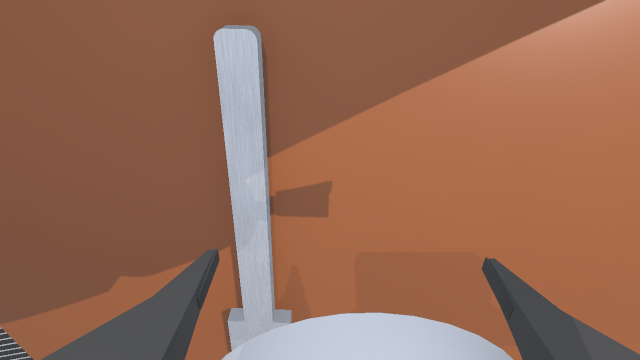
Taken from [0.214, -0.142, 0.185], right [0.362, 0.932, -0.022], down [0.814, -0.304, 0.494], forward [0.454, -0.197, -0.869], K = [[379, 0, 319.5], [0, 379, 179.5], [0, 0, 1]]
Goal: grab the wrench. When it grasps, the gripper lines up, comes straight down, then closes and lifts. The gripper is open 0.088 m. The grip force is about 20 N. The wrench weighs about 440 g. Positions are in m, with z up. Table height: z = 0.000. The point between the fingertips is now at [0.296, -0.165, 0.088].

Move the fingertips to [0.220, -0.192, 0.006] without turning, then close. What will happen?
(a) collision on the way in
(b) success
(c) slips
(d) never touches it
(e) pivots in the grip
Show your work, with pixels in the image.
Open fingertips: [129, 23] and [327, 28]
Their height above the table: 0.006 m
Way in: clear.
The fingers overlap it by 0.005 m from their tips.
They meet a corner or a slope.
That's too steep for friction to hold.
Answer: c

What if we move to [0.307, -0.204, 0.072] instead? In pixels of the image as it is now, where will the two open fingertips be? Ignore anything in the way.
[156, 271] and [375, 279]

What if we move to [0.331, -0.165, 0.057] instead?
[274, 264] and [471, 270]

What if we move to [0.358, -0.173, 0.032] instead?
[288, 271] and [451, 277]

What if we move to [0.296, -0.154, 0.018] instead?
[275, 153] and [456, 158]

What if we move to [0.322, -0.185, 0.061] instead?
[222, 267] and [424, 273]

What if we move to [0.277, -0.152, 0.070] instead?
[238, 169] and [493, 177]

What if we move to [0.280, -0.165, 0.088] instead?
[193, 216] and [474, 225]

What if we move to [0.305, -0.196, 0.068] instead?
[175, 257] and [392, 264]
